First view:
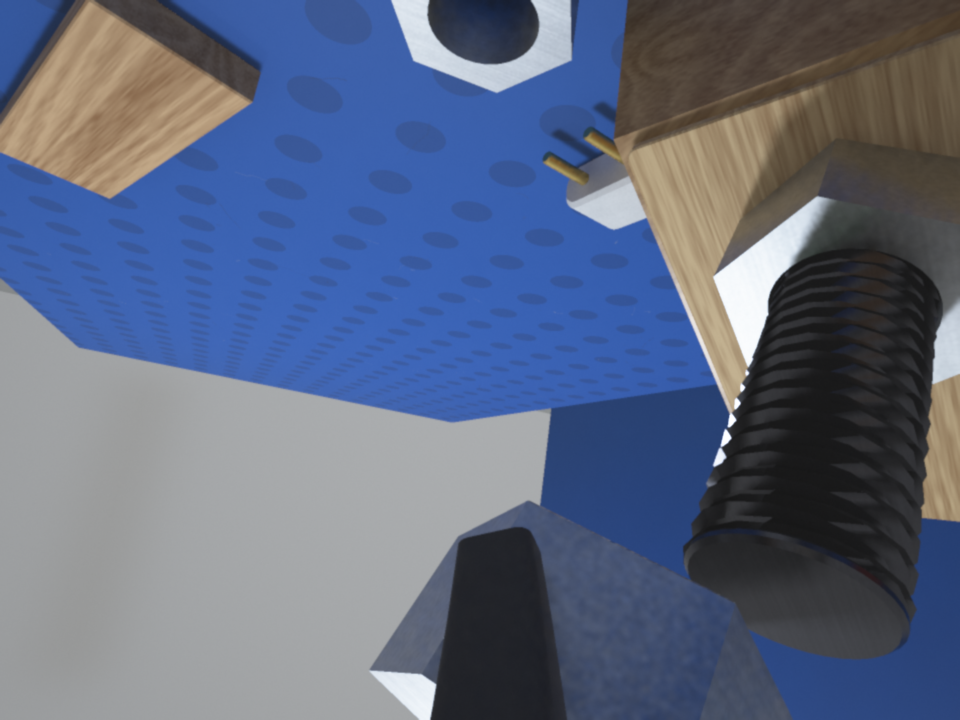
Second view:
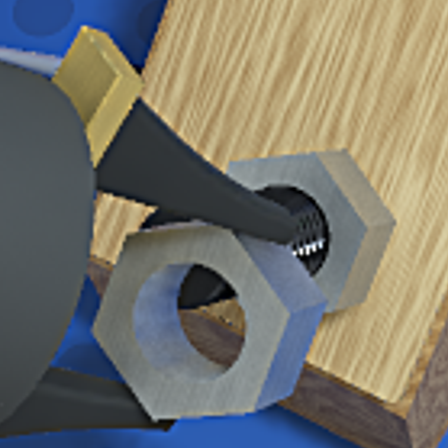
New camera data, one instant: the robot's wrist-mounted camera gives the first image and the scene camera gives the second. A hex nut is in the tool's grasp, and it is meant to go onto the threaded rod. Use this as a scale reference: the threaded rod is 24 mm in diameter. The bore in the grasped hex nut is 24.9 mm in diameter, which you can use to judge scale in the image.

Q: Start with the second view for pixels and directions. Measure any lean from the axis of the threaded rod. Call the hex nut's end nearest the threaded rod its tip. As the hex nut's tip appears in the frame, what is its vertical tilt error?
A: Tip tilted up
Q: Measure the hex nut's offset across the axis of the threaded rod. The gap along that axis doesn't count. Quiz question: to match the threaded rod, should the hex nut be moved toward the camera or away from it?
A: Away from it
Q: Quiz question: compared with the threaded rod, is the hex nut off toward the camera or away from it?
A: Toward it
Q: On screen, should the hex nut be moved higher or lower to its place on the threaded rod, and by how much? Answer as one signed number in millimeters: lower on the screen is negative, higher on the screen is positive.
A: +13.4 mm
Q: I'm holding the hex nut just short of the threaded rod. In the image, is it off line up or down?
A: down
